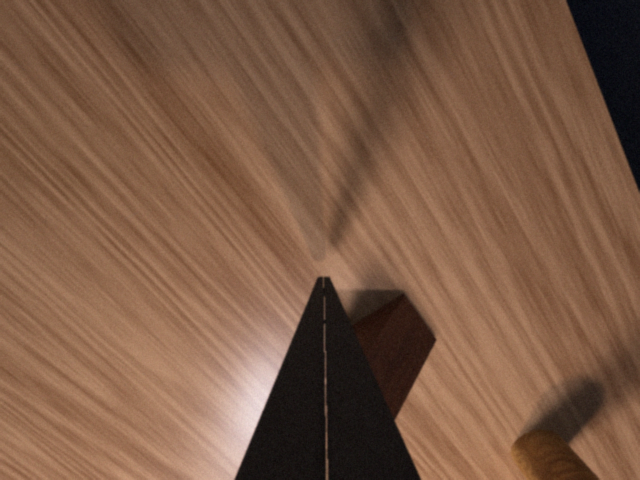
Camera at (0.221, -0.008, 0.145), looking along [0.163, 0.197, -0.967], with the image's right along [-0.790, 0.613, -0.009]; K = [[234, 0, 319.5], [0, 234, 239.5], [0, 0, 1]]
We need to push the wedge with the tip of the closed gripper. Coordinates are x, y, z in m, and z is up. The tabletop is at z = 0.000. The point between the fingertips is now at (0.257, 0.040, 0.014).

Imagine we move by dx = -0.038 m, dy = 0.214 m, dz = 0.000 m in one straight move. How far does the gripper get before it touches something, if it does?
About 0.040 m
